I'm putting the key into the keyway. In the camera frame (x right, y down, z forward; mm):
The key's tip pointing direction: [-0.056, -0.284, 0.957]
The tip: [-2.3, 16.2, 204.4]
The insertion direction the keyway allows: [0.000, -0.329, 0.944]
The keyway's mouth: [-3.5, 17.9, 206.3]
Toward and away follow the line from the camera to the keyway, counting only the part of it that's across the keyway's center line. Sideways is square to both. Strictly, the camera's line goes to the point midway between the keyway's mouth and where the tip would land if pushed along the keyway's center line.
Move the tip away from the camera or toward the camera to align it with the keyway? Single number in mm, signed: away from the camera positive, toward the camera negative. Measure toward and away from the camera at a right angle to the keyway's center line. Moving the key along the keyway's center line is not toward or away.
+2
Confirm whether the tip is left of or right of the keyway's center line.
right
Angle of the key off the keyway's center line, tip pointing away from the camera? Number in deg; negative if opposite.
+2.8
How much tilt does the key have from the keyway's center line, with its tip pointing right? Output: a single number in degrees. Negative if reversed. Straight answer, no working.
-3.1
